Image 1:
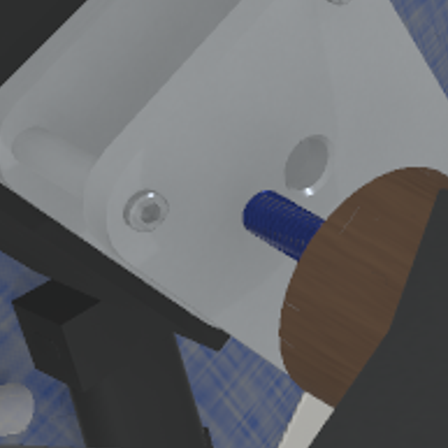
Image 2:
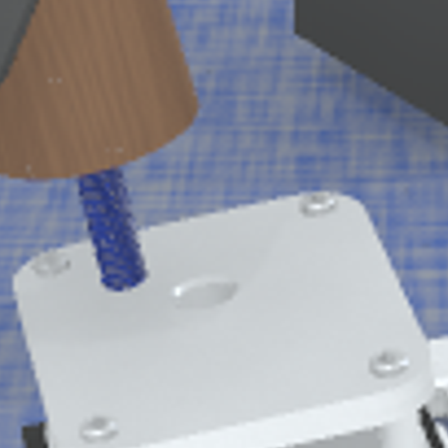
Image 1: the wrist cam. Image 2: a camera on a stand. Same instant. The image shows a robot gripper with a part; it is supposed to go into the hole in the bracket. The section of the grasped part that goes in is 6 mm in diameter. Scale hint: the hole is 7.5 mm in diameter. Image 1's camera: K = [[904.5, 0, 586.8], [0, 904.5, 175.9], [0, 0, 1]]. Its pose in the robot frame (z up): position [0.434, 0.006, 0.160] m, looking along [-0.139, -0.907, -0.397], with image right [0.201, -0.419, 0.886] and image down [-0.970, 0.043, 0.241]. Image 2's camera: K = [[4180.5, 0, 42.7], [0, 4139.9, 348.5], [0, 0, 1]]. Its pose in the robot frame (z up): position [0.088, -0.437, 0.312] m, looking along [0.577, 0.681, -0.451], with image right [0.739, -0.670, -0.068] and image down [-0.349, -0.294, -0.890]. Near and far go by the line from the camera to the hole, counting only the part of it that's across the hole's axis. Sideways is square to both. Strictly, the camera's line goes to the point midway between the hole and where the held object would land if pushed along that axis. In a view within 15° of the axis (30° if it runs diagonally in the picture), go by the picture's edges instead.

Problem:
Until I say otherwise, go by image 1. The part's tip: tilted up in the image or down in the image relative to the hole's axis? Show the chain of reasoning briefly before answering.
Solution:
Tip at (261,211)
20 mm back along its center line: (371,276)
If it were straight, that would be at (376,272)
The difference has a component of 6.0 px down in the image
At about 8.82 px/mm, that's 6.0 / 8.82 = 0.7 mm
Its rear end leans asin(0.7 / 20) = 2° that way, so its tip points up in the image
=> Up
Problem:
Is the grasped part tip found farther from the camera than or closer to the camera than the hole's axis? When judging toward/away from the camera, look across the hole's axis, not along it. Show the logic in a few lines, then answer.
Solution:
Image 1: tip at (261,211), hole at (310,165)
Image 2: tip at (125,280), hole at (203,292)
Let g be the gap along the axis, d the offset away from image 1's camera, and s the offset downward in image 1
s ≈ 8.0 mm
In image 1 it looks -2.8 mm out along the axis: 0.74 g + 0.67 d - 0.03 s = -2.8
In image 2 it looks 3.4 mm out along the axis: 0.89 g - 0.43 d - 0.14 s = 3.4
Solving: g = 2.1 mm, d = -6.1 mm
=> Closer
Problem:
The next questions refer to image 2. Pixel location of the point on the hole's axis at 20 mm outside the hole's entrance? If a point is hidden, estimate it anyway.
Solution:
(176,152)
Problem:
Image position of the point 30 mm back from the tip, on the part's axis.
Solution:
(72,70)
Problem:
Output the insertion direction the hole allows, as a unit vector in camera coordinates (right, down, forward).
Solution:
[0.19, 0.87, 0.46]
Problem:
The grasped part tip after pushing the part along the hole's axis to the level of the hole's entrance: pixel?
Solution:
(128,294)
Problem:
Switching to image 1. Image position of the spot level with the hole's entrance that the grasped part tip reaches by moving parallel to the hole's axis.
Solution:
(250,205)
